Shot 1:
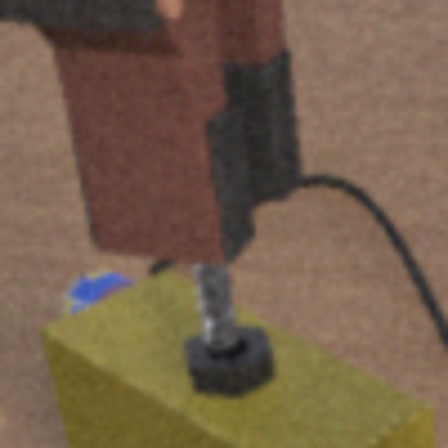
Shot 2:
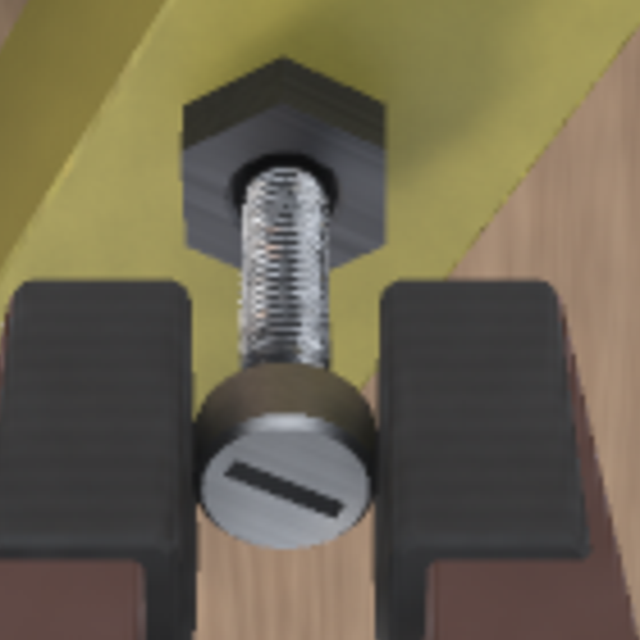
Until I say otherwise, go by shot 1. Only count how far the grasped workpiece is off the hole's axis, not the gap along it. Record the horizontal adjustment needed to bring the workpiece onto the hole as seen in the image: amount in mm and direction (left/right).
0.8 mm right
